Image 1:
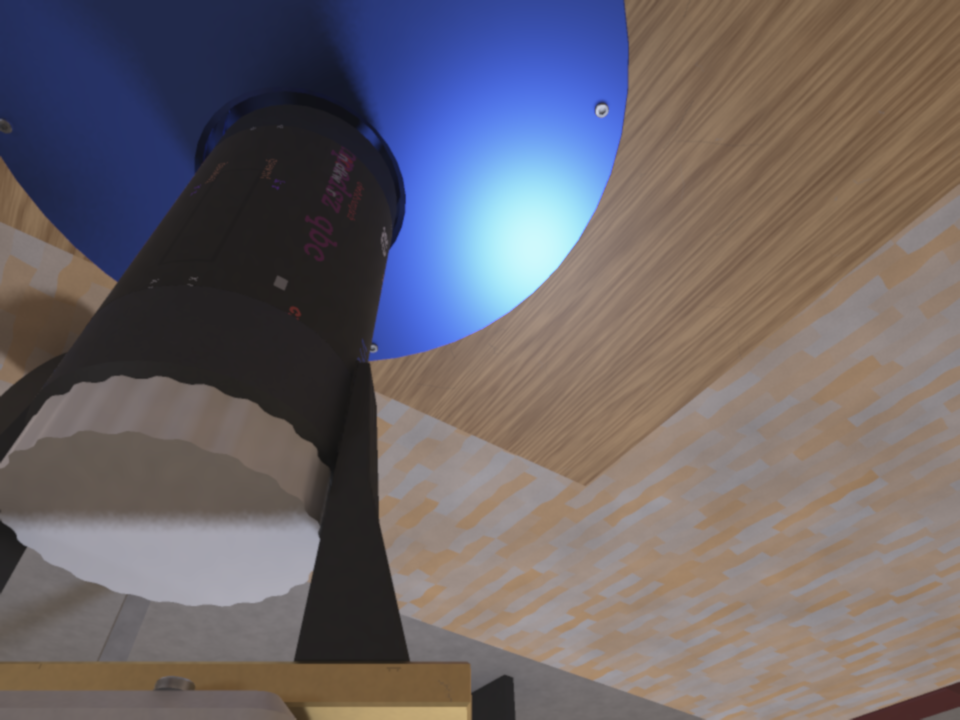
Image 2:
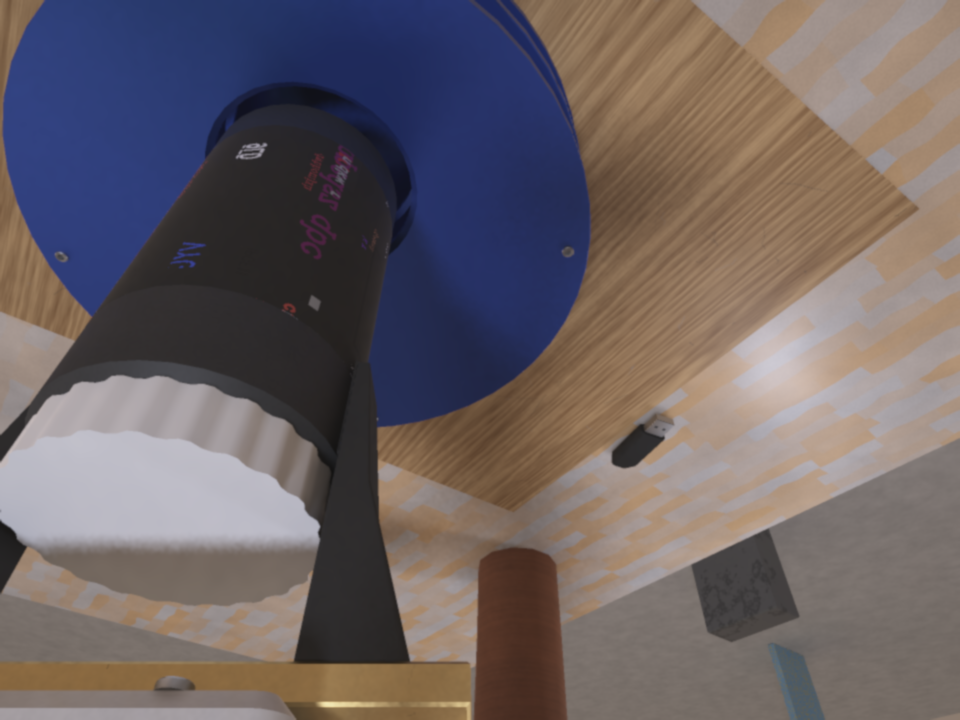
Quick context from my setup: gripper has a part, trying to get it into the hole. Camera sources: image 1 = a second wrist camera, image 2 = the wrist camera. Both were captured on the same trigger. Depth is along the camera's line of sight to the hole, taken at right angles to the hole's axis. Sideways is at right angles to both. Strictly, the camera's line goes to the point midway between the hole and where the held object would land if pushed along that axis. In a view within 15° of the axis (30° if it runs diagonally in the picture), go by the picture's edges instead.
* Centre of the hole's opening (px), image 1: (302, 194)
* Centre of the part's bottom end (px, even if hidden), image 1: (307, 193)
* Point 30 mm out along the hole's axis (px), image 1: (282, 240)
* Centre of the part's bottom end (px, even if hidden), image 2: (307, 193)
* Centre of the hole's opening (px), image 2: (313, 189)
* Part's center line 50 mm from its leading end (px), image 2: (270, 281)
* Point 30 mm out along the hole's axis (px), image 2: (293, 239)
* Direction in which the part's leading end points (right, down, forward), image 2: [0.00, -0.68, 0.73]
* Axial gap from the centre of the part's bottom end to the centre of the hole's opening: 1.2 mm
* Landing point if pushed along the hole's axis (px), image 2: (307, 191)
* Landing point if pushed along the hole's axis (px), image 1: (307, 192)
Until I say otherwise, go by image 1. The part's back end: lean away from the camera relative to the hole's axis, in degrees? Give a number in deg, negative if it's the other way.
+2
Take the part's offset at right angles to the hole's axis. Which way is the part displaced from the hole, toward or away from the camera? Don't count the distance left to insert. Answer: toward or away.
toward
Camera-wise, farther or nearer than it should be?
Nearer
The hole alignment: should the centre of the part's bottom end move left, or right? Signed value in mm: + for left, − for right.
+1.2
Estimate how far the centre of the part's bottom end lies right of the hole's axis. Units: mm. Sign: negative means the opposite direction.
+1.2
